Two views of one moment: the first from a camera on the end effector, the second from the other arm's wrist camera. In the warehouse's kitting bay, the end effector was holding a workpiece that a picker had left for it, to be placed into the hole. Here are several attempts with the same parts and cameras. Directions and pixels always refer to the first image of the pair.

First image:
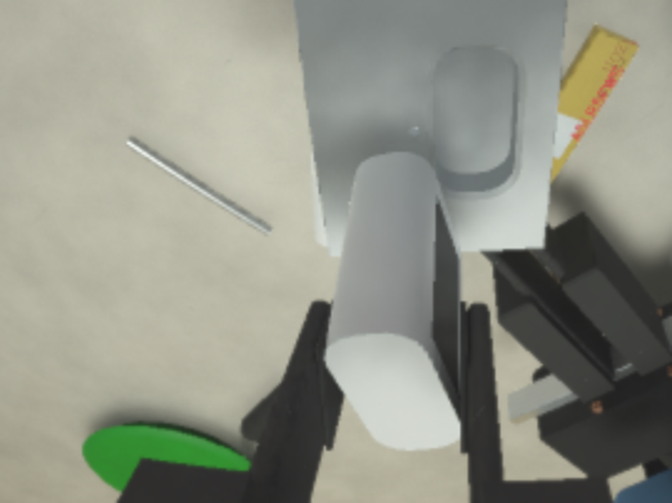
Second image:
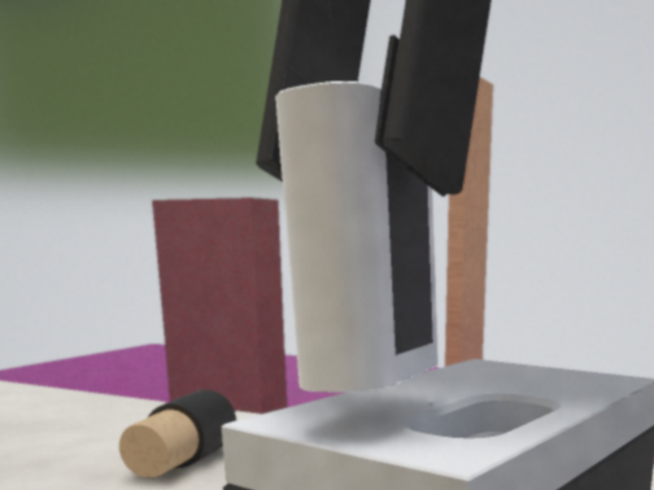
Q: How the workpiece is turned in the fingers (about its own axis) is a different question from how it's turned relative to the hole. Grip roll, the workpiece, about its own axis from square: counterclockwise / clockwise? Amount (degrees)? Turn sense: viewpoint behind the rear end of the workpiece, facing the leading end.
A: 14° counterclockwise

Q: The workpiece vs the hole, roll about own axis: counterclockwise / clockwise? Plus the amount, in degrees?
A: 14° counterclockwise

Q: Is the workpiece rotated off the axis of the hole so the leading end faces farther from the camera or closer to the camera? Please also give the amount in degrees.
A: 0°

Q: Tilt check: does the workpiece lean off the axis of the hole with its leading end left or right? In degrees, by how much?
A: 4° right

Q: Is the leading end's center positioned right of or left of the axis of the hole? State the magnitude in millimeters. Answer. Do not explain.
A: 15.9 mm left
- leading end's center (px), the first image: [410, 218]
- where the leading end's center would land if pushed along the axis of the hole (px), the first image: [409, 193]

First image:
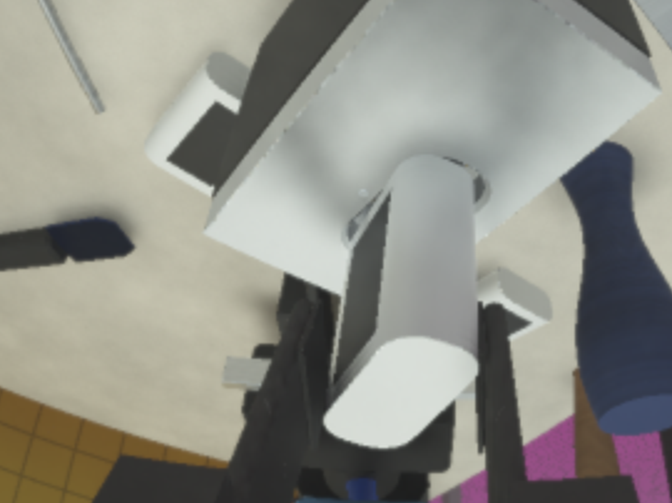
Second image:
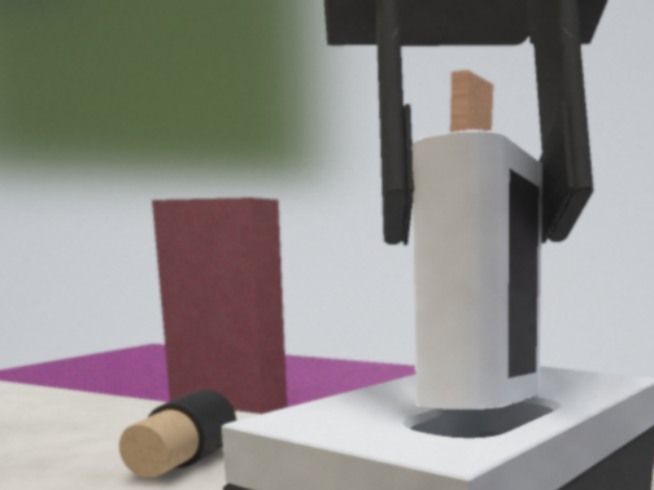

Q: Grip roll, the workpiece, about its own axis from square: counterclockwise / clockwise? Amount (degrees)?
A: 29° clockwise

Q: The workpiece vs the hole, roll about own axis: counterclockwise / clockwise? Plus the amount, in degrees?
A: 9° counterclockwise

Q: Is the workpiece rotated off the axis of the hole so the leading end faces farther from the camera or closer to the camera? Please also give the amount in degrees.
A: 7° farther

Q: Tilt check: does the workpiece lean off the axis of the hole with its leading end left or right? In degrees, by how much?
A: 1° right

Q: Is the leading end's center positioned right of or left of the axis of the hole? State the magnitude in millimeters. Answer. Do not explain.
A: 0.8 mm left
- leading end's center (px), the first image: [409, 218]
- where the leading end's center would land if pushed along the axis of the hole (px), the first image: [409, 210]
